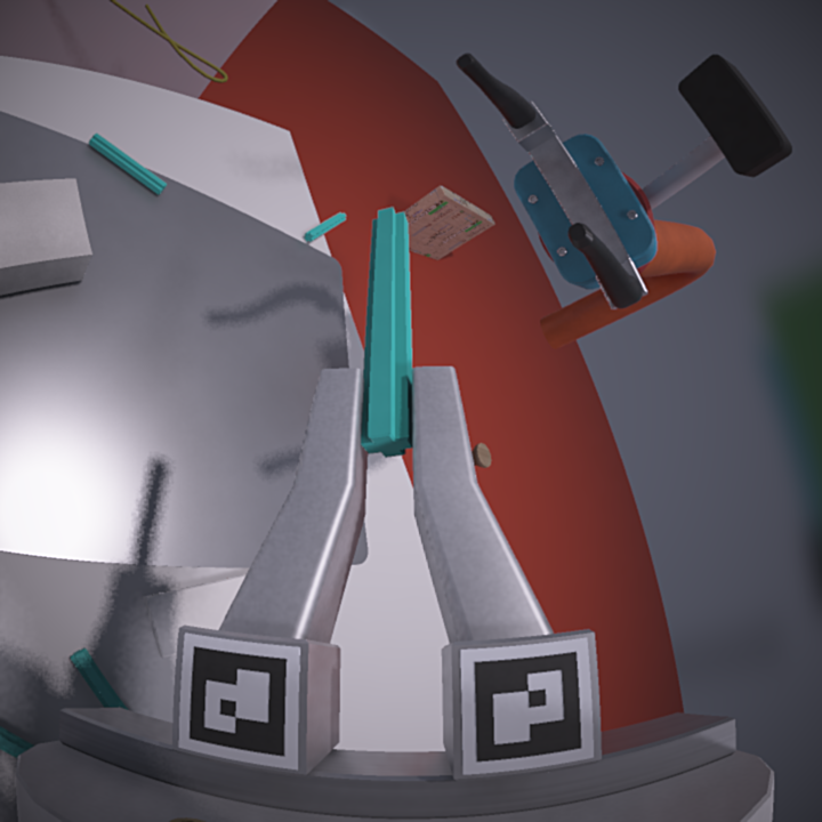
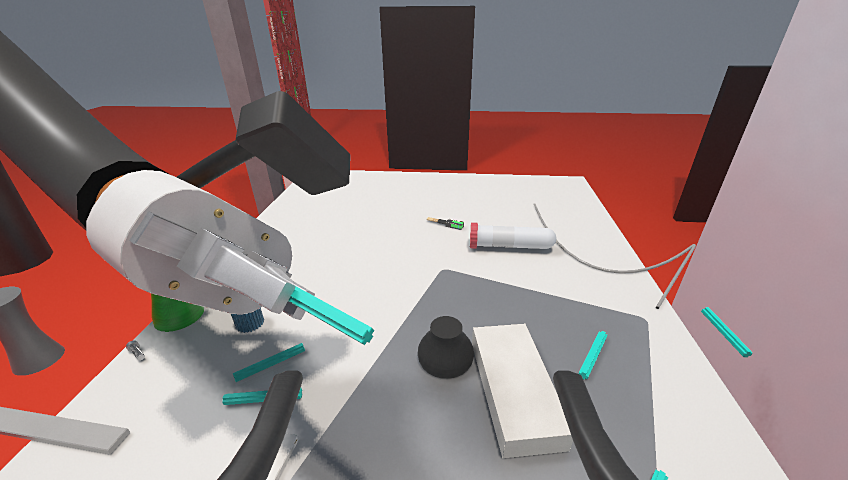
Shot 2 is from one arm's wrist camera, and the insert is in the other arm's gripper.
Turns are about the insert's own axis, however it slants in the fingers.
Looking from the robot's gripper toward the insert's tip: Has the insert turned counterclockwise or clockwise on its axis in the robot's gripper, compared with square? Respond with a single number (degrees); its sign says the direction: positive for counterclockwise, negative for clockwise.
14.6

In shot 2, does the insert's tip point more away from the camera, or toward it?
toward
